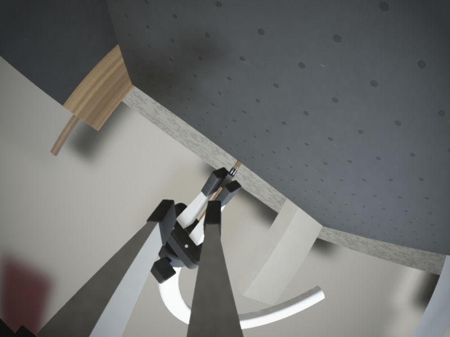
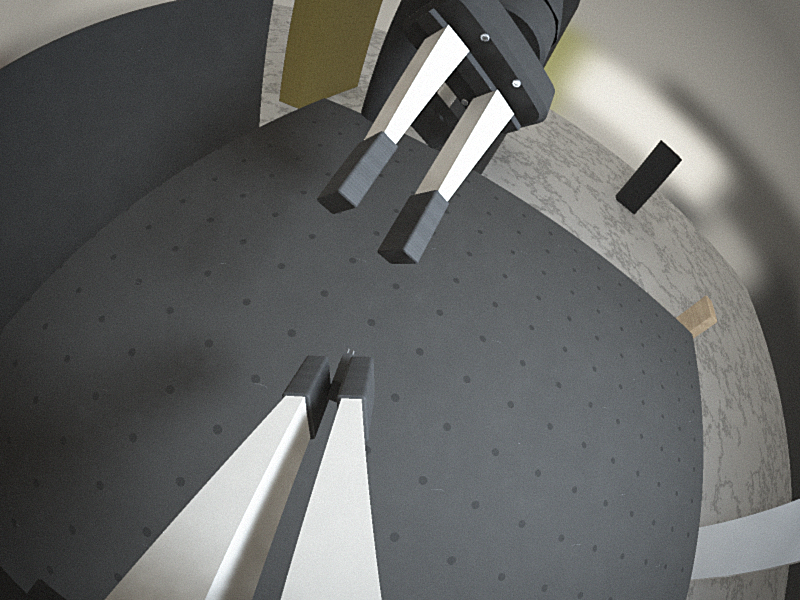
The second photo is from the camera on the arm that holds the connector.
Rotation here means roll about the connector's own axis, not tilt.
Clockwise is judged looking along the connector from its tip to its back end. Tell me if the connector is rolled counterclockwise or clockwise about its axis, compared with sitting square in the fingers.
counterclockwise

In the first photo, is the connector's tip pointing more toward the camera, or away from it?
toward

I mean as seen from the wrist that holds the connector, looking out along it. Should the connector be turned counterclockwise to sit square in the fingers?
yes

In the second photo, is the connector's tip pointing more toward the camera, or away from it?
away
